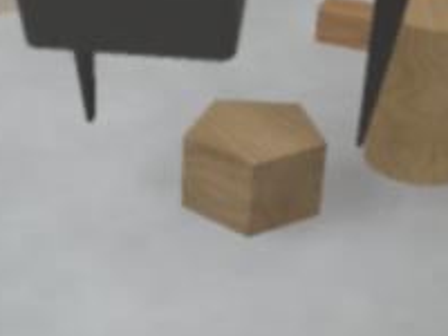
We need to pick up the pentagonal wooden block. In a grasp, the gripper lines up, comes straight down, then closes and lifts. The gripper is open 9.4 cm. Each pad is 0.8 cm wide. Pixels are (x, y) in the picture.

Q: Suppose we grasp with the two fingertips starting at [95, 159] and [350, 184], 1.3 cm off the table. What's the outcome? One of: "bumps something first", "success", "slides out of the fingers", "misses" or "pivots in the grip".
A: success
